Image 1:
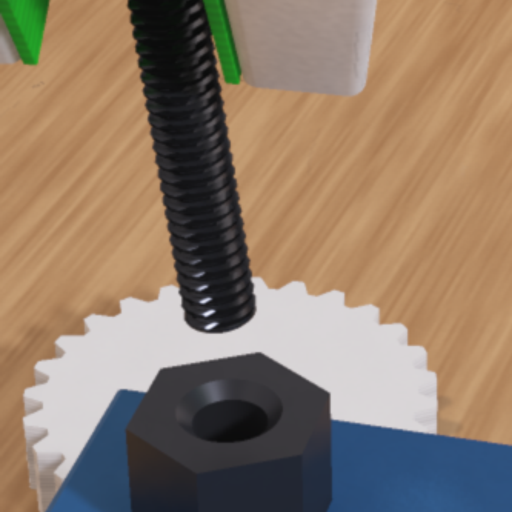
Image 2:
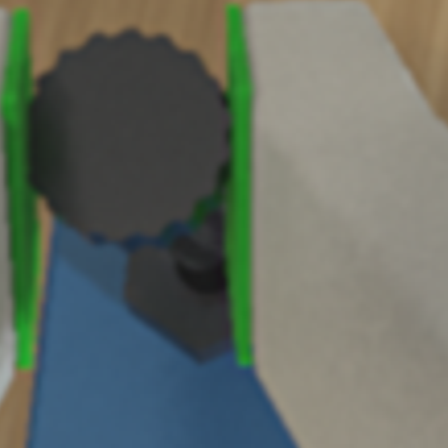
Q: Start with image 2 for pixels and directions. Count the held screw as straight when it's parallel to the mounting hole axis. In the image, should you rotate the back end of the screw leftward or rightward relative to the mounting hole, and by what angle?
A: Rightward, 6.2°
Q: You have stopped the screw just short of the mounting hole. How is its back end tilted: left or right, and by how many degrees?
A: Left, 6.2°
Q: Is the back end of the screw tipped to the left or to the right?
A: left
